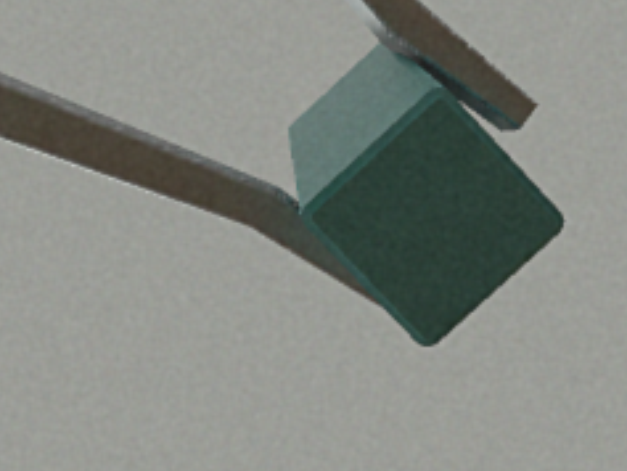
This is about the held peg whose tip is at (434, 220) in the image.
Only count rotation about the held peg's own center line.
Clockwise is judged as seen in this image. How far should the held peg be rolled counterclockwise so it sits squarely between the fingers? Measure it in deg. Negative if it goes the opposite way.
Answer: 10

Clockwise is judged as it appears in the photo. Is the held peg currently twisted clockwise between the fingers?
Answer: yes

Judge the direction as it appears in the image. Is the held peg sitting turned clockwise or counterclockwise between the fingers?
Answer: clockwise

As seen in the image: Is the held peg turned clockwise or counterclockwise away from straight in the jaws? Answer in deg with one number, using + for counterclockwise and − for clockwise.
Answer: -10
